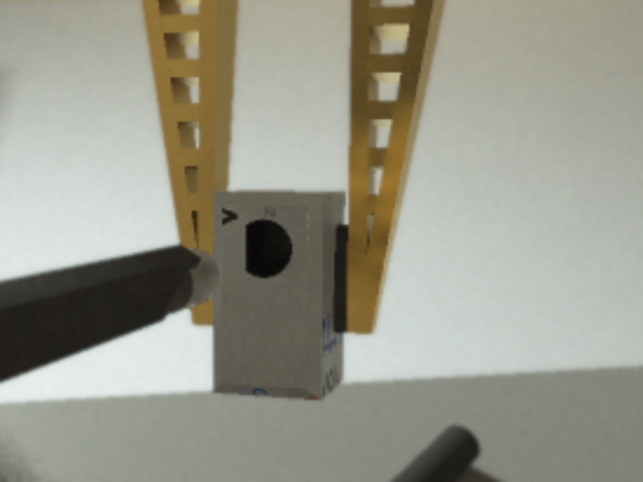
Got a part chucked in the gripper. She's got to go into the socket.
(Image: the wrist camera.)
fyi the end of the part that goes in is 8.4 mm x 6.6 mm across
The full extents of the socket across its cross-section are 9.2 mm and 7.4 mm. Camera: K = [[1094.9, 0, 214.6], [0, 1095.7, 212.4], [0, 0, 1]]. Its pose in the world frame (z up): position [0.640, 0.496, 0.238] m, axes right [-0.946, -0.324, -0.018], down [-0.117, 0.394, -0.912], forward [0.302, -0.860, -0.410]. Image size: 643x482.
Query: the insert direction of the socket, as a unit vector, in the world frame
[0.00, -0.93, -0.36]

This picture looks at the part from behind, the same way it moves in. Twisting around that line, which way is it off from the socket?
Clockwise.

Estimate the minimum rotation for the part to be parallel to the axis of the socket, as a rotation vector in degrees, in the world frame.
[0, 0, 0]

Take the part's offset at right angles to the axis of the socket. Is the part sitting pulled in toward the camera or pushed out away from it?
Pushed out away from the camera, 6.2 mm.

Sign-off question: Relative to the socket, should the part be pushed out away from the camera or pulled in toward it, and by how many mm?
In toward the camera, 6.2 mm

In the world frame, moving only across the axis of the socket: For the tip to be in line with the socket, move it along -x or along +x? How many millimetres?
-x, 5.3 mm
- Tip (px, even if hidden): [194, 276]
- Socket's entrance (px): [263, 248]
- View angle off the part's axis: 20°
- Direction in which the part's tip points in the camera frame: [0.31, -0.04, 0.95]
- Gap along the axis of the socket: 18.2 mm
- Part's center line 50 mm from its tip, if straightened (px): [39, 319]
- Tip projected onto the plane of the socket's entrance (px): [230, 265]
